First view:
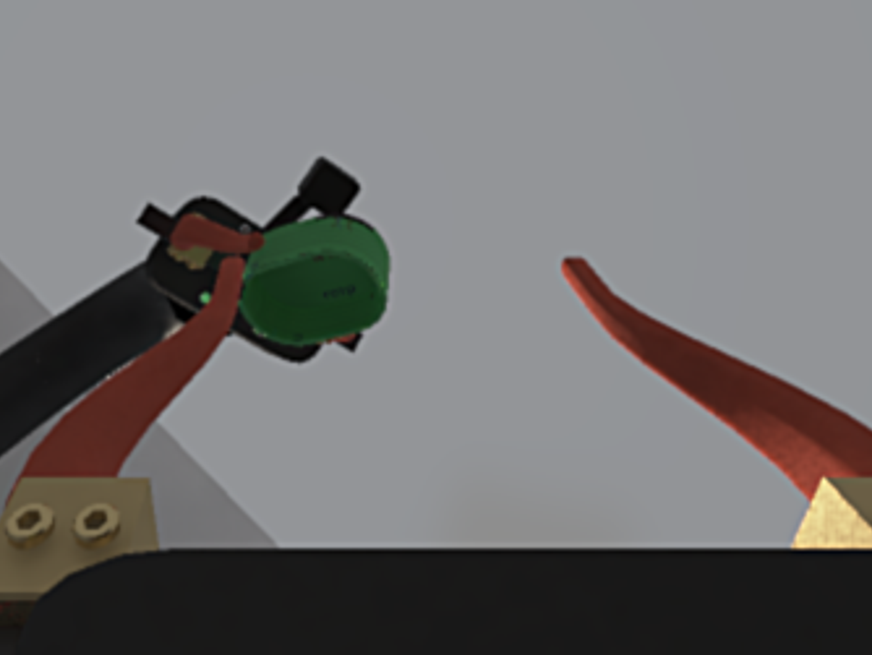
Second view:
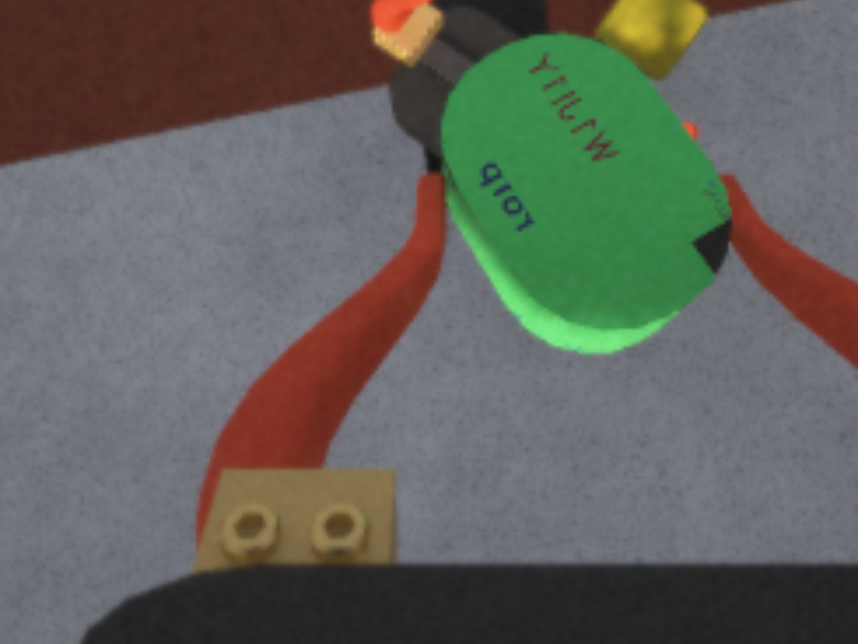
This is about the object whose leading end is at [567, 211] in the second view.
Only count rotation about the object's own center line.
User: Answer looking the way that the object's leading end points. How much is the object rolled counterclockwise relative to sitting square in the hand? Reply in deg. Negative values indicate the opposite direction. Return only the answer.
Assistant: 30
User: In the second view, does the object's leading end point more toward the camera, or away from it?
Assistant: Away
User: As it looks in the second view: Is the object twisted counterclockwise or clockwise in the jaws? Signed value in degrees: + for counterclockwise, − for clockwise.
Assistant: 30
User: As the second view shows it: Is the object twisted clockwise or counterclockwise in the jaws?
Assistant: Counterclockwise
